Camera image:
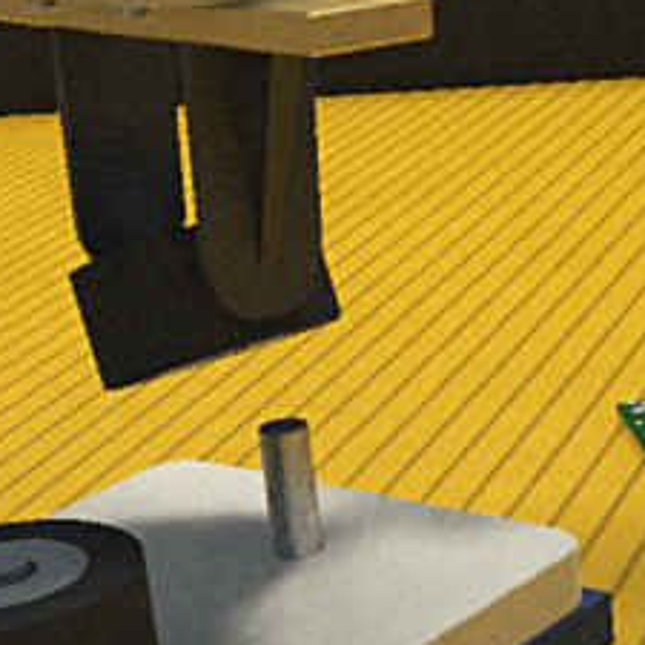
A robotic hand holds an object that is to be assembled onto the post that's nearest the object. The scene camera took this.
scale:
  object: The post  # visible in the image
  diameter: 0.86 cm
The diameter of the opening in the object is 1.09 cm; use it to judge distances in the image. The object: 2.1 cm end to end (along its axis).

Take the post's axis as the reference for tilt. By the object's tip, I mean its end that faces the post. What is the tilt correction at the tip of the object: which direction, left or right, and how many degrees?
Left, 10°
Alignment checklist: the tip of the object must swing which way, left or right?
left
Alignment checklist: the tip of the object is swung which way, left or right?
right
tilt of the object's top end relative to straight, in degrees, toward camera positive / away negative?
-18°
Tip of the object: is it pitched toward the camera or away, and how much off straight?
Toward, 18°
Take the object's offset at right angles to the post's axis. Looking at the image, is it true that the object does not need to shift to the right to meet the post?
No
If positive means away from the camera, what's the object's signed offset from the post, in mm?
+9 mm
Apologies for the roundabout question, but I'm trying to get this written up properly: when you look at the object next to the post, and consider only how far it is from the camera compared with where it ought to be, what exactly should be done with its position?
Move it closer to the camera
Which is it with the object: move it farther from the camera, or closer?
Move it closer to the camera, 9 mm.
